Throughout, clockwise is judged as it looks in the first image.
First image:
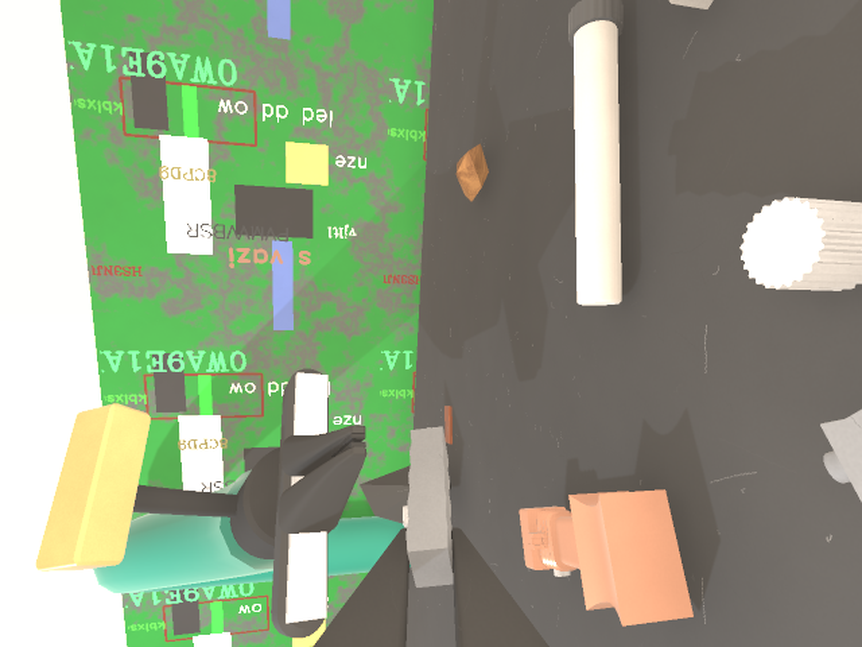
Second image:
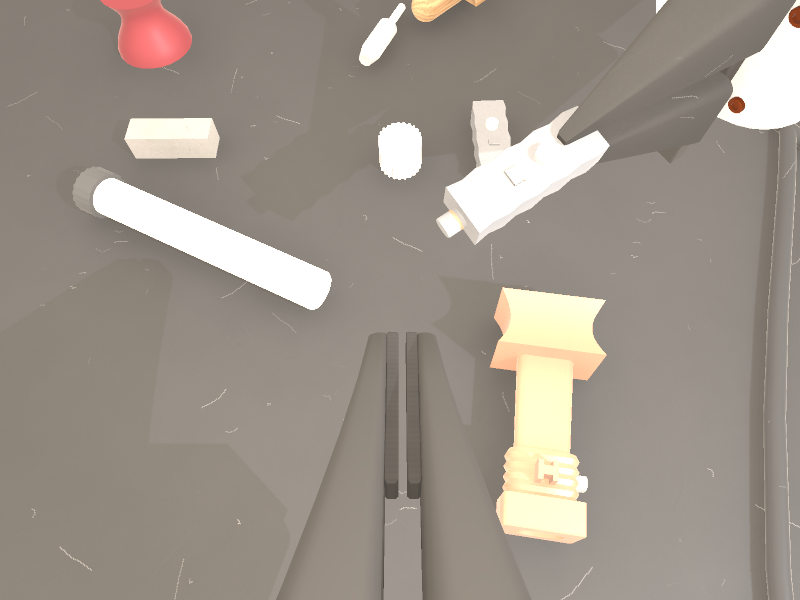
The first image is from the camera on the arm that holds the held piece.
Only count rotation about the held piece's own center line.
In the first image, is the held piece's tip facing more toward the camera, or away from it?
Away
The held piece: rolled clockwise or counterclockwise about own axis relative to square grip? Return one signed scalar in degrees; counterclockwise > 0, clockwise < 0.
8.0
